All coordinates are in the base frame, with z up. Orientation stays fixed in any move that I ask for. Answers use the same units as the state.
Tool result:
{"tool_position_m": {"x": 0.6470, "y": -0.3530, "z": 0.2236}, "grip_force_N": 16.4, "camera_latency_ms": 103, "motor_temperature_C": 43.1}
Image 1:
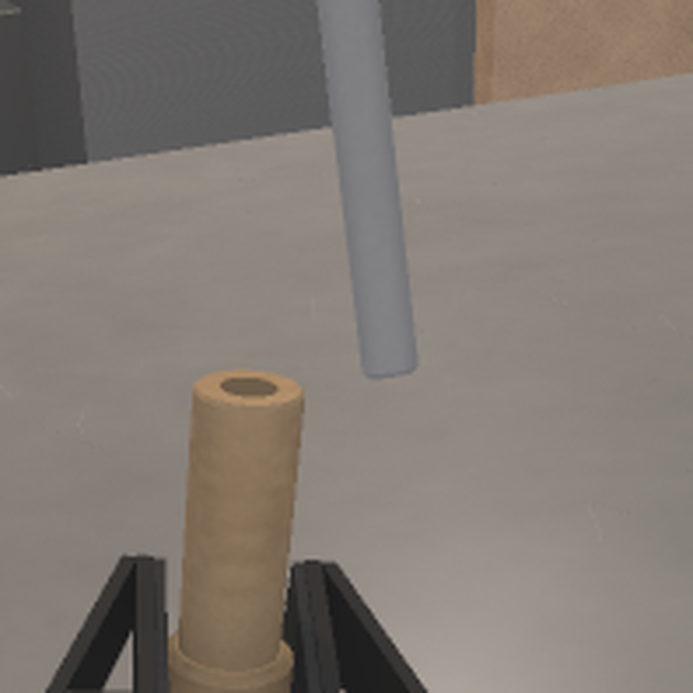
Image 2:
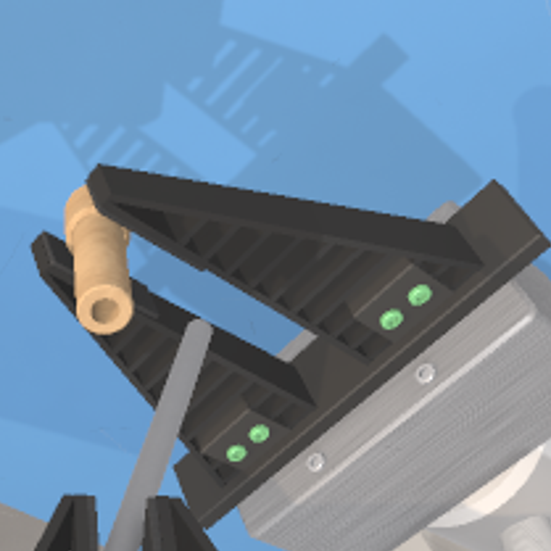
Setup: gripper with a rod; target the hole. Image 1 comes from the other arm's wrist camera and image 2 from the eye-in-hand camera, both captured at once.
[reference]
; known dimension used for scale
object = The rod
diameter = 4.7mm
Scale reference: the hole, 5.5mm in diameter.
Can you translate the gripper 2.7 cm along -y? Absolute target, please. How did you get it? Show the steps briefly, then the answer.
Now at {"x": 0.6470, "y": -0.3530, "z": 0.2236}
Move by {"x": 0.0000, "y": -0.0270, "z": 0.0000}
x: 0.6470 + 0.0000 = 0.6470
y: -0.3530 - 0.0270 = -0.3800
z: 0.2236 + 0.0000 = 0.2236
Answer: {"x": 0.6470, "y": -0.3800, "z": 0.2236}

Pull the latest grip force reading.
16.4 N
